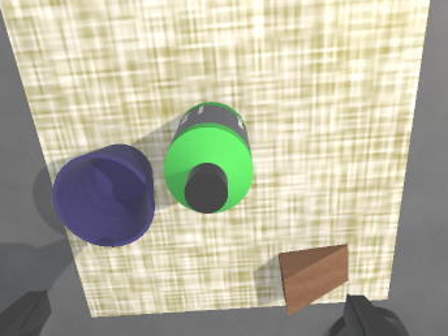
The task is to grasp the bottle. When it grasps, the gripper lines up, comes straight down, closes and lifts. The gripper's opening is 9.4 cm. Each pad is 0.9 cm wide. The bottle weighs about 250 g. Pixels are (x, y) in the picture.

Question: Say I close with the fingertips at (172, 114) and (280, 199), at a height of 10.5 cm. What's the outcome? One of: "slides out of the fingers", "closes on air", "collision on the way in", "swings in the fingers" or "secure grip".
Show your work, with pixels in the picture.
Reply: Way in: clear.
The fingers overlap it by 0.5 cm from their tips.
They meet a corner or a slope.
That's too steep for friction to hold.
Answer: slides out of the fingers
